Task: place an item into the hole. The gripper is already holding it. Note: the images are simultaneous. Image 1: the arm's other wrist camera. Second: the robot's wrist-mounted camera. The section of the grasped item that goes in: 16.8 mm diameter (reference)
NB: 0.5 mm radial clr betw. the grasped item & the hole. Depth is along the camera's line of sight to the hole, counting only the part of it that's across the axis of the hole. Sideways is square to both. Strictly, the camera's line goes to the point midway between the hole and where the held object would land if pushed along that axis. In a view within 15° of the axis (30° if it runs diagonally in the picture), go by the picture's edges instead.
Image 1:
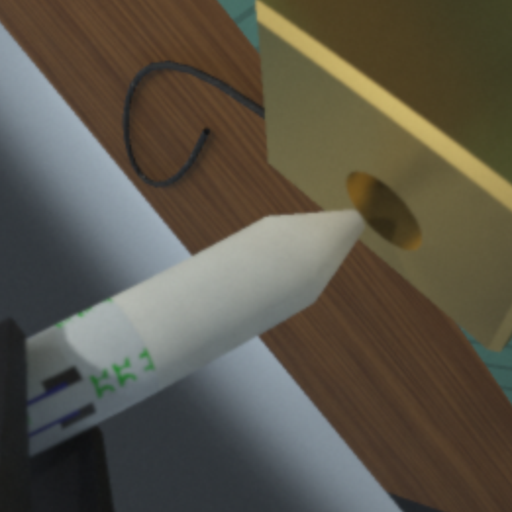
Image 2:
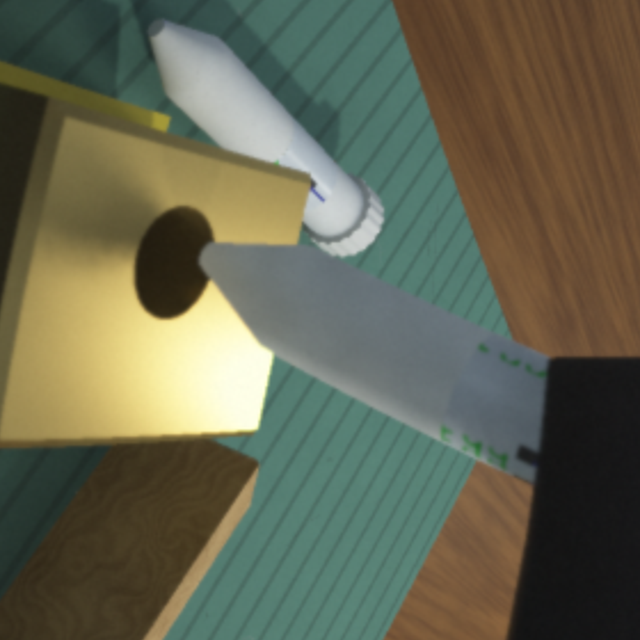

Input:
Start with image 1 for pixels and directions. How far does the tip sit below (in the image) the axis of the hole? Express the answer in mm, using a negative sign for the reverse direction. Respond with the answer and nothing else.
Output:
-2.2

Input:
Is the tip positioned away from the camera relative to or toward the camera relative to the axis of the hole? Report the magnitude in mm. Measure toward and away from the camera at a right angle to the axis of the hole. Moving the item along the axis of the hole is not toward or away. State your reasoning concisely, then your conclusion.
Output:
Image 1: tip at (356, 220), hole at (383, 211)
Image 2: tip at (208, 254), hole at (175, 263)
Let g be the gap along the axis, d the offset away from image 1's camera, and s the offset downward in image 1
s ≈ -2.2 mm
In image 1 it looks 4.4 mm out along the axis: 0.92 g + 0.4 d = 4.4
In image 2 it looks -2.9 mm across the axis (down is positive): -0.99 d - 0.16 s = -2.9
Solving: g = 3.4 mm, d = 3.3 mm
=> away, 3.3 mm
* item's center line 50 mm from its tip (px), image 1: (107, 358)
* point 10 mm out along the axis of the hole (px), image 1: (344, 249)
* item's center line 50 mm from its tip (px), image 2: (500, 402)
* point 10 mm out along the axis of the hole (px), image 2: (224, 280)
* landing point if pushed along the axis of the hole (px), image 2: (192, 249)
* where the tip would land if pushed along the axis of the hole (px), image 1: (369, 208)

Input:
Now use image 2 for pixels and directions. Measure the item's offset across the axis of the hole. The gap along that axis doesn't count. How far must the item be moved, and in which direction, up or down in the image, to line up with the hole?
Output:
2.9 mm down

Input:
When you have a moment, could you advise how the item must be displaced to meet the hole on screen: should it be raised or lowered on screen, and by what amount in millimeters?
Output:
Lowered, 2.9 mm
